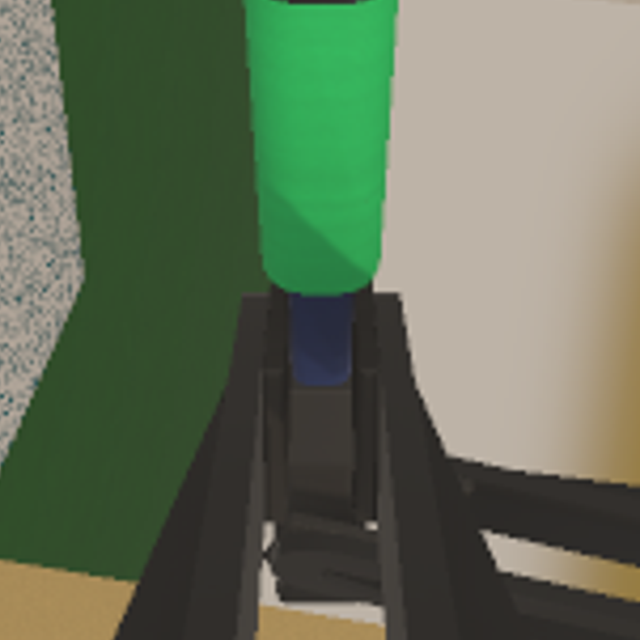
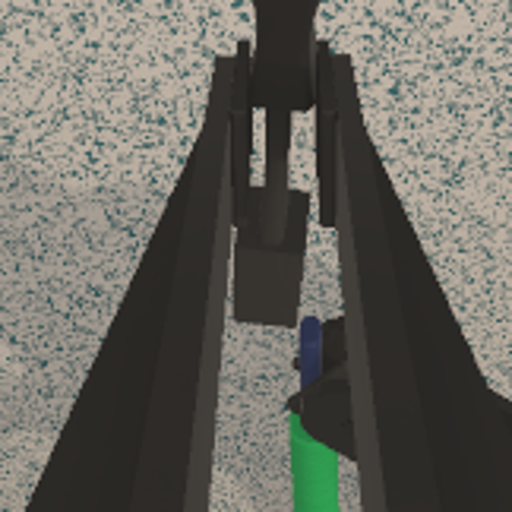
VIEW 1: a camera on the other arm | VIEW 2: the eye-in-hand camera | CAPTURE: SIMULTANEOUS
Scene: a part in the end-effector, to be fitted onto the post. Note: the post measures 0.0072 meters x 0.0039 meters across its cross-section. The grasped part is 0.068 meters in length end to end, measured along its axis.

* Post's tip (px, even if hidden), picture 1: (321, 372)
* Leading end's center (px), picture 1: (319, 355)
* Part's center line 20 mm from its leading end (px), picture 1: (319, 433)
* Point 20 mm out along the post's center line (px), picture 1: (321, 441)
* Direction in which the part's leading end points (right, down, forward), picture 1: [0.00, -0.54, -0.84]
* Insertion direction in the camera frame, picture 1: [0.00, -0.46, -0.89]
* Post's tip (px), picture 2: (309, 329)
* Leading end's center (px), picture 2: (268, 293)
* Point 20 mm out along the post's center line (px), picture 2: (306, 252)
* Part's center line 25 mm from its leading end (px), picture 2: (275, 191)
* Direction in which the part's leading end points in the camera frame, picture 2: [-0.04, 0.78, 0.63]
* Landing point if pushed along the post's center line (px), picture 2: (271, 325)
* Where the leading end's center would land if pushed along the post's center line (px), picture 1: (319, 322)
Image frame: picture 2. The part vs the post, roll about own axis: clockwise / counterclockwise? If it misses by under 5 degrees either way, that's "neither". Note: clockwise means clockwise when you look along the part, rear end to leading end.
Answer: neither
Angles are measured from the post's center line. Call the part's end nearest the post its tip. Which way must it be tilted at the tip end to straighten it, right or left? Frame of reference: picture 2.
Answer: right
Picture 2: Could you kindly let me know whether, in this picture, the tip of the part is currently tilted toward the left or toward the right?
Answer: The tip is tilted toward the left.
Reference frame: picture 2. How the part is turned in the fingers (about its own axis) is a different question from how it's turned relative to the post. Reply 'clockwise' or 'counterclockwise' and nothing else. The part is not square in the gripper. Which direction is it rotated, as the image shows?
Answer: clockwise
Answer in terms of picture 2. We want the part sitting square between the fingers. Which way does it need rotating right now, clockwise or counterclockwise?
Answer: It needs rotating counterclockwise, by 6°.
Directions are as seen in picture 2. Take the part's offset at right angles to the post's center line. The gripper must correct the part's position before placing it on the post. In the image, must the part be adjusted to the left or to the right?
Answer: To the right
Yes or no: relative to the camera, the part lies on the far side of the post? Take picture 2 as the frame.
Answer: Yes
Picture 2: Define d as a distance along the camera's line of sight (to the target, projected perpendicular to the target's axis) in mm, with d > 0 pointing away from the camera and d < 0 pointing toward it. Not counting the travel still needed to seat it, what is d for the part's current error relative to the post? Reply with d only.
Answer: 1.3
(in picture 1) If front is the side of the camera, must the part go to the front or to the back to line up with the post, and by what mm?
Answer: To the front, 7.1 mm.
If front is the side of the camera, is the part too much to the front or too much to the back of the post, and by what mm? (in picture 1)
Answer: Too much to the back, 7.1 mm.
